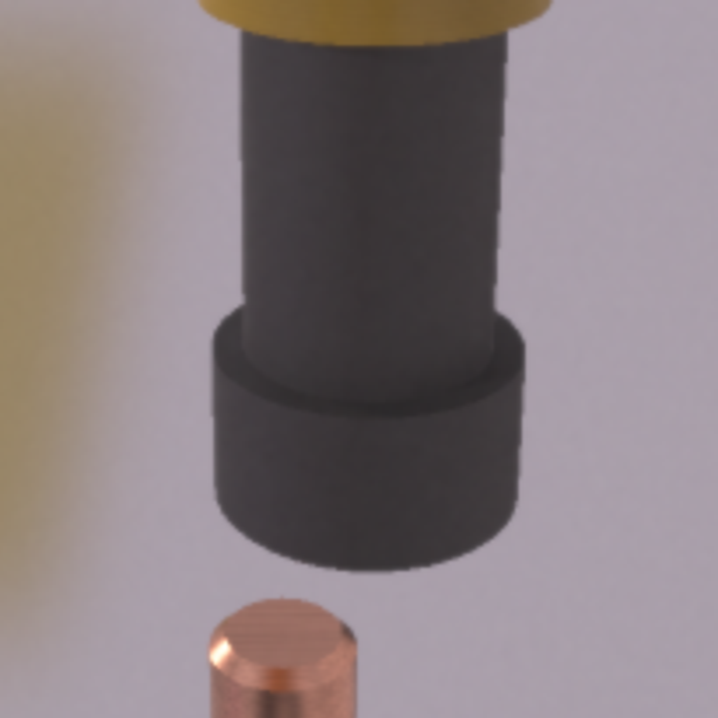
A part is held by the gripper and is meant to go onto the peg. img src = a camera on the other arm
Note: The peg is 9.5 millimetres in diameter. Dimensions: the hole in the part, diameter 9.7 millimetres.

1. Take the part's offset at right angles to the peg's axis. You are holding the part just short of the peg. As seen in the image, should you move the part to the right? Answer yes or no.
No
